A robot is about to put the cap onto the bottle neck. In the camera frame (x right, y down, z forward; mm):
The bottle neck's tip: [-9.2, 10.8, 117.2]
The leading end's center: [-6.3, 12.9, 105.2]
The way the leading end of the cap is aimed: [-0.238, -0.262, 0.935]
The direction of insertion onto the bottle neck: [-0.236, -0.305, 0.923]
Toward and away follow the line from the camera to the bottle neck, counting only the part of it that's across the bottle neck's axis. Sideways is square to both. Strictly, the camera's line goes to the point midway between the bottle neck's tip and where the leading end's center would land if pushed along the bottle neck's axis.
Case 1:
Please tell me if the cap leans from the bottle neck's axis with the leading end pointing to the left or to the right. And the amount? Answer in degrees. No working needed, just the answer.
1° left
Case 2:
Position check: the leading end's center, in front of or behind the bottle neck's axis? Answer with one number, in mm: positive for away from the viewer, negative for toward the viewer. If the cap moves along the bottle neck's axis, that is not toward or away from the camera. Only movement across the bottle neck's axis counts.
-1.6
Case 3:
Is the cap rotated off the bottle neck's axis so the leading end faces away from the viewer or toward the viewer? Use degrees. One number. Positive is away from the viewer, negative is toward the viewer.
2
